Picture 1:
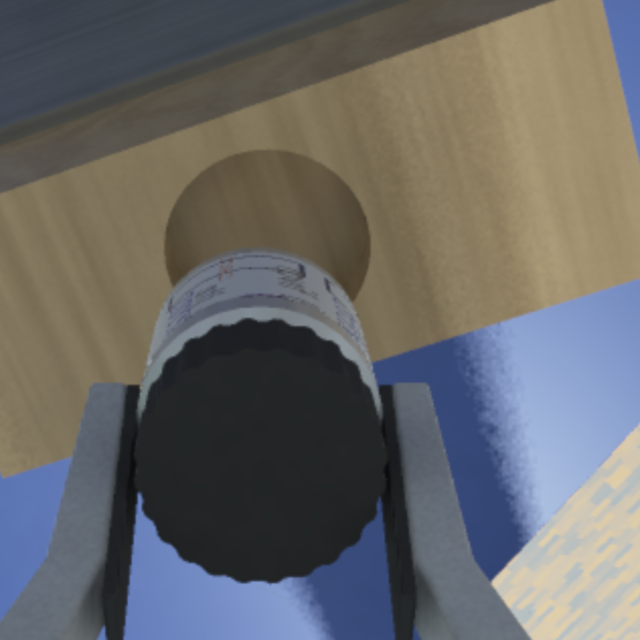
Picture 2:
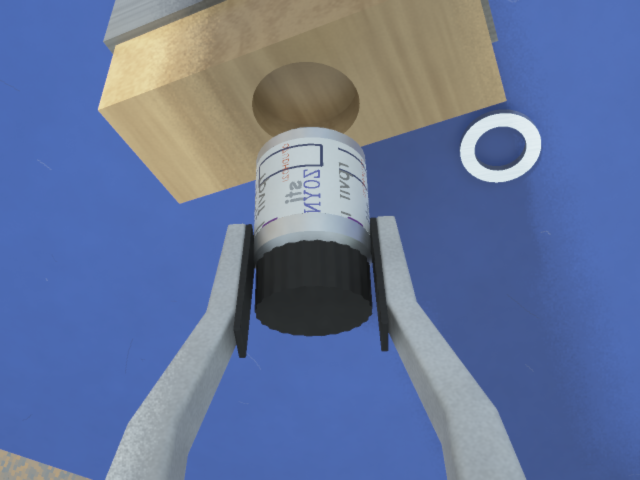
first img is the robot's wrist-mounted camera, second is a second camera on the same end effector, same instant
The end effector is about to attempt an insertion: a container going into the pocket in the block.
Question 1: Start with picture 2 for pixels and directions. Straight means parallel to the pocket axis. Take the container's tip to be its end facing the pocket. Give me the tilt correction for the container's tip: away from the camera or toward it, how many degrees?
Away from the camera, 7°
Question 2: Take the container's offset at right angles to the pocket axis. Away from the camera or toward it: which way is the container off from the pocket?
toward
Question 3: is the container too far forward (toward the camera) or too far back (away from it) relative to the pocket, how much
too far forward, 4.5 mm
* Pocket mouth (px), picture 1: (267, 250)
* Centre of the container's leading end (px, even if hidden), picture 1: (257, 346)
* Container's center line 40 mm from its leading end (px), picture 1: (260, 446)
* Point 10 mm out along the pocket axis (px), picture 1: (267, 273)
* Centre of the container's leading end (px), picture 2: (310, 157)
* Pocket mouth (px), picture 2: (305, 106)
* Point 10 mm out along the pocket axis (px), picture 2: (306, 128)
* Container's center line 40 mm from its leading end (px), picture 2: (313, 286)
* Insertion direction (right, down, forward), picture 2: [-0.01, -0.78, 0.63]
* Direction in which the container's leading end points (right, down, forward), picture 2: [-0.01, -0.85, 0.52]
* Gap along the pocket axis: 27.0 mm
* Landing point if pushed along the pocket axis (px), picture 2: (309, 94)
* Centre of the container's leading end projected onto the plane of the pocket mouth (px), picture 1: (258, 276)
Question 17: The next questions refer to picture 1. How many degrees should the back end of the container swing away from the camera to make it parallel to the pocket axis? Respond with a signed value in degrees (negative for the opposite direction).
+7
